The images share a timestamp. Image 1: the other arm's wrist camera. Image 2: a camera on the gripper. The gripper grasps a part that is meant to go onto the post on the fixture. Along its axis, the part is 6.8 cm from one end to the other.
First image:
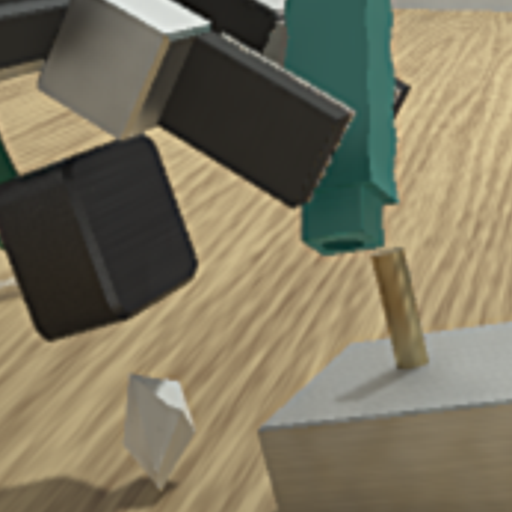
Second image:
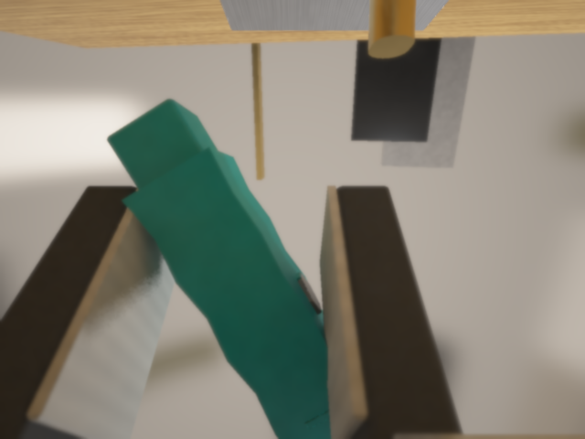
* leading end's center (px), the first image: (342, 244)
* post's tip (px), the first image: (386, 251)
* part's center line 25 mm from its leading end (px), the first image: (340, 119)
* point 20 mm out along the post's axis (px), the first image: (365, 159)
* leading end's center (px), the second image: (156, 125)
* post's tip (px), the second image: (390, 47)
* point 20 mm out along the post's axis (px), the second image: (385, 195)
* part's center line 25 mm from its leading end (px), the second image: (241, 261)
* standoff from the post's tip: 9 mm
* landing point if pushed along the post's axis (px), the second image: (153, 61)
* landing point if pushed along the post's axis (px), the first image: (354, 293)

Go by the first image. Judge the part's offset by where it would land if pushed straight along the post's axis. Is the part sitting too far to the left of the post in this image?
Yes

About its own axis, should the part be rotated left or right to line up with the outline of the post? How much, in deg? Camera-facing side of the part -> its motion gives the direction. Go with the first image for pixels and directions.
0°

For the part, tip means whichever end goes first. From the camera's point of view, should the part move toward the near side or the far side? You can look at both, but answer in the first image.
Toward the far side.

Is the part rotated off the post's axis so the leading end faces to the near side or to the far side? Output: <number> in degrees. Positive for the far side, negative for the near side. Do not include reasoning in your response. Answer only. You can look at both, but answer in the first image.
-28

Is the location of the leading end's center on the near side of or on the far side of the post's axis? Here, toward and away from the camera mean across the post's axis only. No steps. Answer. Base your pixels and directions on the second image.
far side

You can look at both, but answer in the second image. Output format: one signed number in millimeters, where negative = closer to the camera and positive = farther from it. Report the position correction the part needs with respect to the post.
-8

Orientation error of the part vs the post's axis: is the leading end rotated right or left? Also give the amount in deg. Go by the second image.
left, 30°

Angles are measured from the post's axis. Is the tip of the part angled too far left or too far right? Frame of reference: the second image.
Too far left
